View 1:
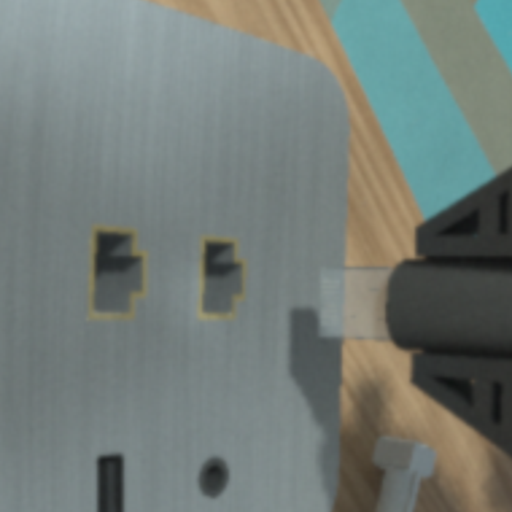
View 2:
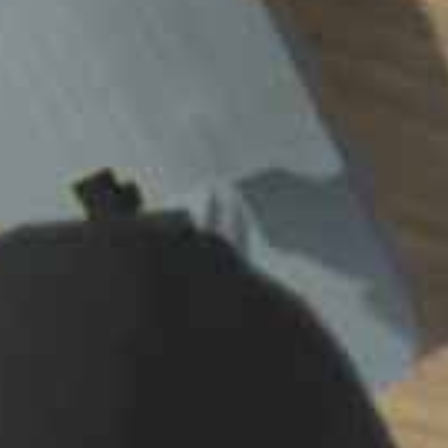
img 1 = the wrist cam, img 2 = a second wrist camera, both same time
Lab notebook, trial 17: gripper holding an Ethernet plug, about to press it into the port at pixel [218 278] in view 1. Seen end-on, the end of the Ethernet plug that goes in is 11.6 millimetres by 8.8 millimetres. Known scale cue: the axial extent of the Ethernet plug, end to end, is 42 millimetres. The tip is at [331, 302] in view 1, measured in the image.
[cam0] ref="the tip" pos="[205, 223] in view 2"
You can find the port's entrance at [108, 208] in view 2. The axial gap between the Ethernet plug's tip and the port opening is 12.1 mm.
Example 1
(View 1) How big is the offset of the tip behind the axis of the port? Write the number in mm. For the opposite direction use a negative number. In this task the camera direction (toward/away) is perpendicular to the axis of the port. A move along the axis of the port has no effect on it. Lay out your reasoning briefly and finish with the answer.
View 1: tip at [331, 302], port at [218, 278]
View 2: tip at [205, 223], port at [108, 208]
Let g be the gap along the axis, d the offset away from view 1's camera, and s the offset downward in view 1
s ≈ 3.6 mm
In view 1 it looks 19.2 mm out along the axis: 0.7 g + 0.71 d - 0.01 s = 19.2
In view 2 it looks -1.0 mm out along the axis: 0.46 g - 0.59 d + 0.66 s = -1.0
Solving: g = 12.1 mm, d = 15.2 mm
So: 15.2
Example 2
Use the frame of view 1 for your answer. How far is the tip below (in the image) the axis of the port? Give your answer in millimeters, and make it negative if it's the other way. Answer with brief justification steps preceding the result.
Tip at [331, 302], port at [218, 278]
Gap along the axis ≈ 12.1 mm
Pushed straight in, it lands at [278, 300]
Its miss has a component of 20.7 px toward the bottom of the picture
Scale that way ≈ 5.8 px/mm
Offset = 20.7 / 5.8 = 3.6 mm
So: 3.6
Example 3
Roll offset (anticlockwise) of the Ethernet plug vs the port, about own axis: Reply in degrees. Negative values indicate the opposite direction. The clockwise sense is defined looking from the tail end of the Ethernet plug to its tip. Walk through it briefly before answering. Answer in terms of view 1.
Across its tip, its midline runs from [330, 336] to [332, 268]
Matched to the port, that would run from [330, 336] to [332, 268]
So it's rolled about 0°
So: 0
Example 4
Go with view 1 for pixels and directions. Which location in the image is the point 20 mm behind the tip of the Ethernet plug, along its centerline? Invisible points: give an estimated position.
[431, 305]
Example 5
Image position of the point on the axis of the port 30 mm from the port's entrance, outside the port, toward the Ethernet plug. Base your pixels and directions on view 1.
[365, 280]
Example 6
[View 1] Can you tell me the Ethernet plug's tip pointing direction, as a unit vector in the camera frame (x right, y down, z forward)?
[-0.79, -0.03, 0.61]
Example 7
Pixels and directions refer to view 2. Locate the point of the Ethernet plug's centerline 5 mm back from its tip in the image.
[205, 240]
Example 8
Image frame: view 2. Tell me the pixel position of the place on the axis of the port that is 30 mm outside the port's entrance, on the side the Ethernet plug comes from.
[84, 314]
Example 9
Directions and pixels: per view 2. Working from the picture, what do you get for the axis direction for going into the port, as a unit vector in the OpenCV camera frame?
[0.02, -0.36, 0.93]
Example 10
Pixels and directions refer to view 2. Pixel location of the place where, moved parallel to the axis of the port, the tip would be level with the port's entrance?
[207, 186]
